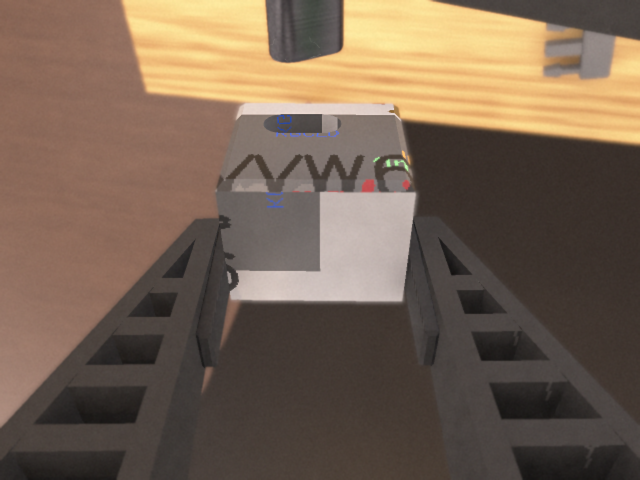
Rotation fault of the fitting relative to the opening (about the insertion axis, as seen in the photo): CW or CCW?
CCW

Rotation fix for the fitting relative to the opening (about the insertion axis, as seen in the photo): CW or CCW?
CW

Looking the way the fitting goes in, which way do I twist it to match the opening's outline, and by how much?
Clockwise, 30°

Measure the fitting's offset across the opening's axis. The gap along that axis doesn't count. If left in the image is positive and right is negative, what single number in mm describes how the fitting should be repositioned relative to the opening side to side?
+1 mm

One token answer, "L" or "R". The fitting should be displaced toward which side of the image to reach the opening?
L

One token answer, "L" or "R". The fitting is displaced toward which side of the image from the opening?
R

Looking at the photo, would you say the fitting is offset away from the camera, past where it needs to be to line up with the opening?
Yes

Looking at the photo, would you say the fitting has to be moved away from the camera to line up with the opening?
No
